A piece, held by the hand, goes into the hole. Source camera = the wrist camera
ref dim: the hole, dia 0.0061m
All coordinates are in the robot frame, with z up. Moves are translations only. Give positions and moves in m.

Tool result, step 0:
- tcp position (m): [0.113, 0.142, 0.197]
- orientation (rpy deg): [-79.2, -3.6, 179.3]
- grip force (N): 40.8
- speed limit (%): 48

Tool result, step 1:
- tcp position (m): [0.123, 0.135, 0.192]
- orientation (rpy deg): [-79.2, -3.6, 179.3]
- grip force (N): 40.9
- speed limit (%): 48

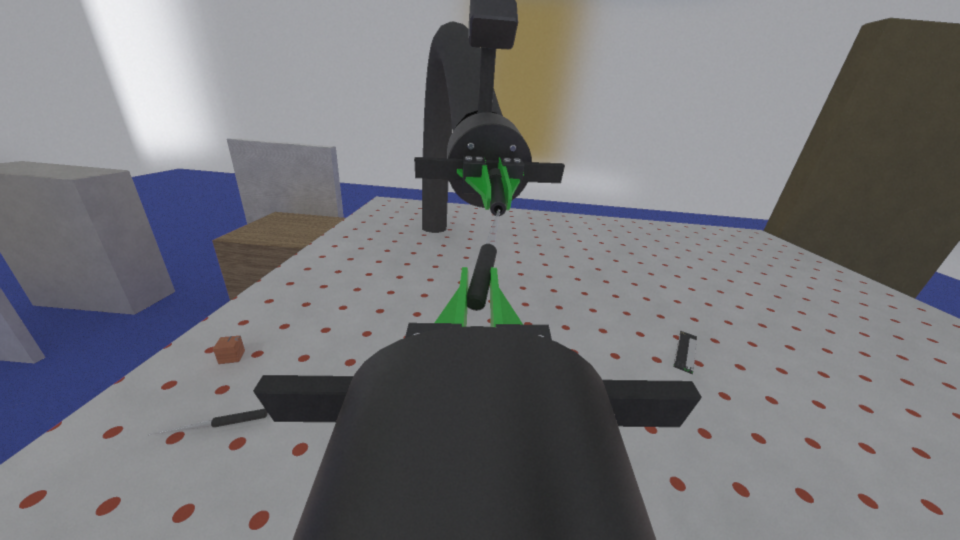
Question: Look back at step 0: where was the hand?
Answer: [0.113, 0.142, 0.197]
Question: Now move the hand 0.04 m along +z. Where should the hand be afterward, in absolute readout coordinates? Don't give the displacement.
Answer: [0.123, 0.135, 0.232]
